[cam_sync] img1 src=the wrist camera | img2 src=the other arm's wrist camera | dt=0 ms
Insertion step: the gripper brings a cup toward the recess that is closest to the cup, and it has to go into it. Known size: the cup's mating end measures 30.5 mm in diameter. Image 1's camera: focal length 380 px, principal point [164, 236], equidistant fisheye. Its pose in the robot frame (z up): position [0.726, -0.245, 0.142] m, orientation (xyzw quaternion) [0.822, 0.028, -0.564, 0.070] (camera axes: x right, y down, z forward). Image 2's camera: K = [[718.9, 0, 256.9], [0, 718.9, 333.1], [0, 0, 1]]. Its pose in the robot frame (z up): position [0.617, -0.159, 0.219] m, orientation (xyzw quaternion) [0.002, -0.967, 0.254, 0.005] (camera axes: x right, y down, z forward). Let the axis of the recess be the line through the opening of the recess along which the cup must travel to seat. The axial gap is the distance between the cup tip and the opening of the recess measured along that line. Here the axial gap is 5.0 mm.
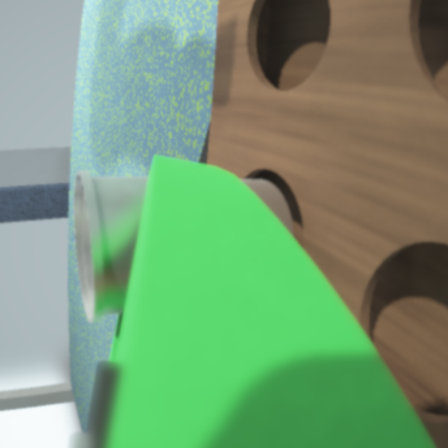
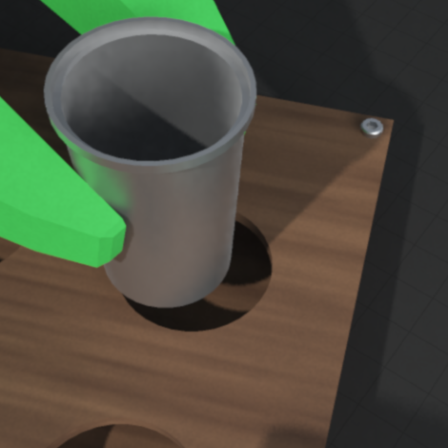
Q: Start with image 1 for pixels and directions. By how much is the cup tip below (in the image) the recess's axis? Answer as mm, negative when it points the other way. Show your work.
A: Tip at [261, 232], recess at [262, 230]
Gap along the axis ≈ 5.0 mm
Pushed straight in, it lands at [274, 231]
Its miss has a component of 2.0 px down in the image
Scale that way ≈ 3.29 px/mm
Offset = 2.0 / 3.29 = 0.6 mm
Final answer: 0.6
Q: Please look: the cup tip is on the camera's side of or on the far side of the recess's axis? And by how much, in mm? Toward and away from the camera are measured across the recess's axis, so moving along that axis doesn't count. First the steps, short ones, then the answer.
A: Image 1: tip at [261, 232], recess at [262, 230]
Image 2: tip at [167, 253], recess at [194, 263]
Let g be the gap along the axis, d the offset away from image 1's camera, and s the offset downward in image 1
s ≈ 0.6 mm
In image 1 it looks 0.4 mm out along the axis: 0.81 g + 0.58 d = 0.4
In image 2 it looks -6.2 mm across the axis (right is positive): 1.0 d - 0.03 s = -6.2
Solving: g = 4.9 mm, d = -6.2 mm
Final answer: 6.2 mm to the camera's side
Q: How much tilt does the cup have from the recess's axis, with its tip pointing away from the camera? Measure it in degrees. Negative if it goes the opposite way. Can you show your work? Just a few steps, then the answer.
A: Tip at [261, 232]
50 mm back along its center line: [85, 247]
If it were straight, that would be at [87, 249]
The difference has a component of 1.3 px away from the camera
At about 0.63 px/mm, that's 1.3 / 0.63 = 2.1 mm
Its rear end leans asin(2.1 / 50) = 2° that way, so its tip points towards the camera
Final answer: -2
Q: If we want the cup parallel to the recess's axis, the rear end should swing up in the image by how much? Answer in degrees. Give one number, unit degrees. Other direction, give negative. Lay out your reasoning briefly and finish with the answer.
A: Tip at [261, 232]
50 mm back along its center line: [85, 247]
If it were straight, that would be at [87, 249]
The difference has a component of 2.2 px up in the image
At about 4.11 px/mm, that's 2.2 / 4.11 = 0.5 mm
Its rear end leans asin(0.5 / 50) = 1° that way, so its tip points down in the image
Final answer: -1
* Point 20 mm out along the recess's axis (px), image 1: [205, 235]
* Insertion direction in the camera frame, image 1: [0.93, -0.08, 0.35]
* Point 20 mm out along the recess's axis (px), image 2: [188, 212]
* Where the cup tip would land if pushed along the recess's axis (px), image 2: [169, 265]
